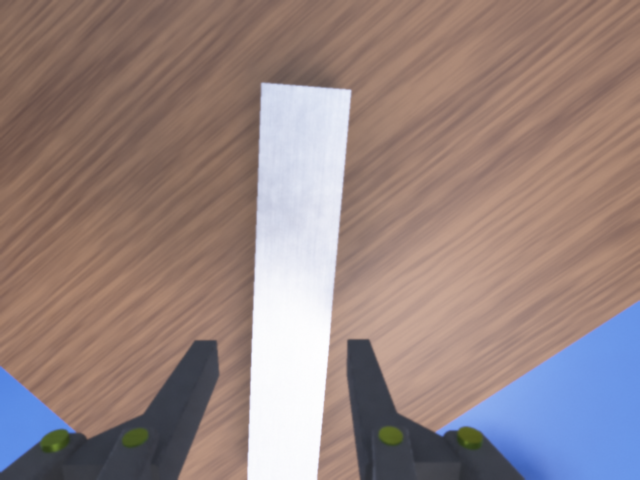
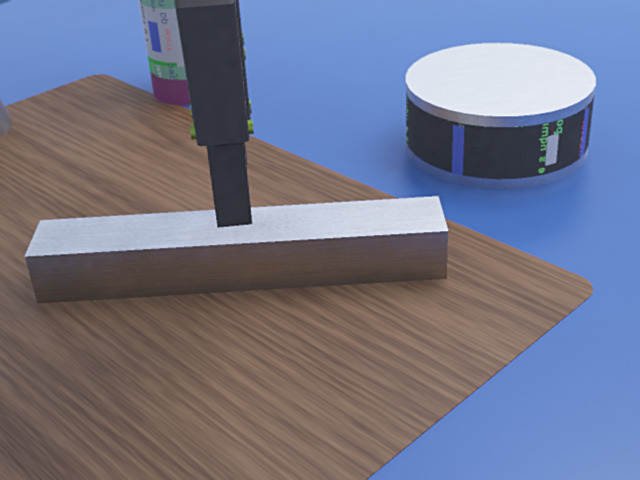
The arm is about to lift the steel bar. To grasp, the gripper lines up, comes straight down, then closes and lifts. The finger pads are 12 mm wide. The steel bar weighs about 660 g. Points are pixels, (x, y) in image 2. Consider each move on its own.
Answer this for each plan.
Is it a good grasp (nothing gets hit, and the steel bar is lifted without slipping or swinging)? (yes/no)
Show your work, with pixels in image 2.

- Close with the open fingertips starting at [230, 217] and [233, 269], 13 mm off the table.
Way in: clear.
The fingers overlap it by 8 mm from their tips.
Width at the pads: 26 mm
Once gripped, the pads press on it head-on.
Weight: about 660 g
Center of mass: [240, 249], 3 mm horizontally from the middle of where it's gripped
The pads can hold that.
Answer: yes

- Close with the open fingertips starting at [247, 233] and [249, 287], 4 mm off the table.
Way in: clear.
The fingers overlap it by 17 mm from their tips.
Width at the pads: 25 mm
Once gripped, the pads press on it head-on.
Weight: about 660 g
Center of mass: [240, 249], 2 mm horizontally from the middle of where it's gripped
The pads can hold that.
Answer: yes
